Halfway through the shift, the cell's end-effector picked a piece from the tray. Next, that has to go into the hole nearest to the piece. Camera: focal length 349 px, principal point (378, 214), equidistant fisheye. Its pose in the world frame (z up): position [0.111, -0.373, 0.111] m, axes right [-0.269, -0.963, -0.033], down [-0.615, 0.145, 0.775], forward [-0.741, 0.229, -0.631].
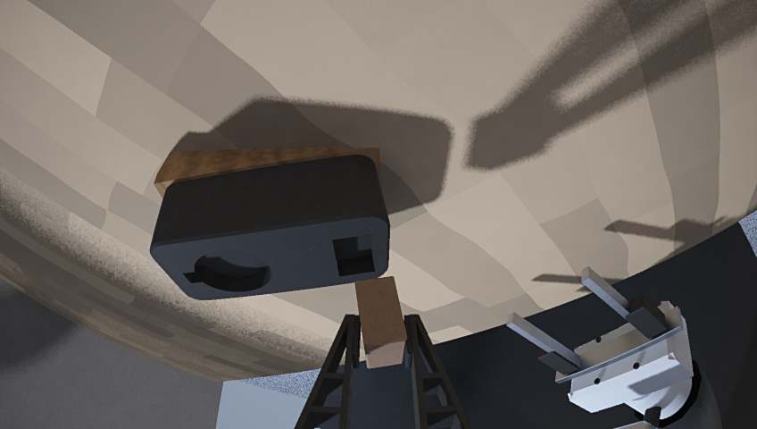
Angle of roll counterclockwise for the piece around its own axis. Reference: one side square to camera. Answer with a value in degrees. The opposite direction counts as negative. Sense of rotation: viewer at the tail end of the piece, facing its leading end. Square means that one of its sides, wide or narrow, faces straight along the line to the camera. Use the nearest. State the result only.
-4
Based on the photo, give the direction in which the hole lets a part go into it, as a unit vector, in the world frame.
[0.06, 0.20, -0.98]
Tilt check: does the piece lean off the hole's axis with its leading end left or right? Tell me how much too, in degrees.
1 degree right
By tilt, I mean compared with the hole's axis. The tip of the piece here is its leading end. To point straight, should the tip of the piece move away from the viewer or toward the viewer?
toward
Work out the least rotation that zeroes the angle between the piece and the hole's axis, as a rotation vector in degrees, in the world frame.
[0, -2, -1]
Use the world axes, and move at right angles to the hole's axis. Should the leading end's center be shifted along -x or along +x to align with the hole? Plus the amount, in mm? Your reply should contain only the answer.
0.3 mm -x
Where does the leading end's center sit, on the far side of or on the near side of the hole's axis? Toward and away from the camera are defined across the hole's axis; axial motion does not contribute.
Near side
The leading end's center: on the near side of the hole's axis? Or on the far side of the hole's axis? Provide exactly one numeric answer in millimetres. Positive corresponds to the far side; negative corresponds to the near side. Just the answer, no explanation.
-1.3
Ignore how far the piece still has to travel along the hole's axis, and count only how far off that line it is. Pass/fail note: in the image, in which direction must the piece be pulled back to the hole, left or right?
Left
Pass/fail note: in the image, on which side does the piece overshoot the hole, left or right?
Right
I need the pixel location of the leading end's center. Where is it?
(374, 295)
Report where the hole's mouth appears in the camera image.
(355, 257)
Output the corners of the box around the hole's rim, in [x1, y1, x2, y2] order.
[332, 233, 375, 276]
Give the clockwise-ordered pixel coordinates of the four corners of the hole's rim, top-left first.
(332, 239), (374, 233), (375, 271), (339, 276)
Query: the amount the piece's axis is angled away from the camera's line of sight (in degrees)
62
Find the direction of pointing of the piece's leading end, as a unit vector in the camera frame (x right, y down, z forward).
[-0.16, -0.74, 0.66]
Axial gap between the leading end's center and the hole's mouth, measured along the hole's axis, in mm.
19.2 mm
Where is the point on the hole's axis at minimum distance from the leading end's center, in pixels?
(362, 298)
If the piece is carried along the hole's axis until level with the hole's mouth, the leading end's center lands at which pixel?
(366, 253)
